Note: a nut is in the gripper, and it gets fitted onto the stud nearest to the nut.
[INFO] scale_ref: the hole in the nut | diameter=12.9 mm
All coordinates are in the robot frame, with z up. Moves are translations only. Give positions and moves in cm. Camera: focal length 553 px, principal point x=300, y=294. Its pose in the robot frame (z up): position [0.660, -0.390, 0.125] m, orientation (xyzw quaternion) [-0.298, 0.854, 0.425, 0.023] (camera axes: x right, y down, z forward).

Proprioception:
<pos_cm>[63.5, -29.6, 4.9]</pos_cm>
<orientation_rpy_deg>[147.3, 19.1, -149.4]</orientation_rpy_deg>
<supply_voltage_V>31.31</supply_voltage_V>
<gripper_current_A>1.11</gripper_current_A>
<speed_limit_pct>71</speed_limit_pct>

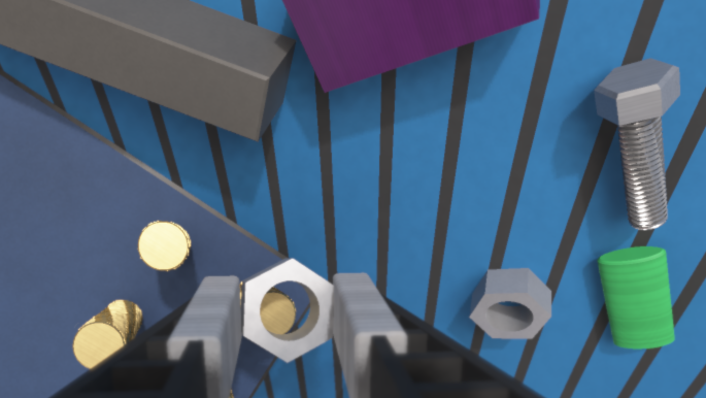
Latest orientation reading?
[147.3, 19.1, -149.4]
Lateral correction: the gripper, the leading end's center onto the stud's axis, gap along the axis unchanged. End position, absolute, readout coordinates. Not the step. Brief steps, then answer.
Now at [63.5, -29.6, 4.9]
Move by [-0.1, 0.2, 0.2]
x: 63.5 - 0.1 = 63.4
y: -29.6 + 0.2 = -29.4
z: 4.9 + 0.2 = 5.1
=> [63.4, -29.4, 5.1]
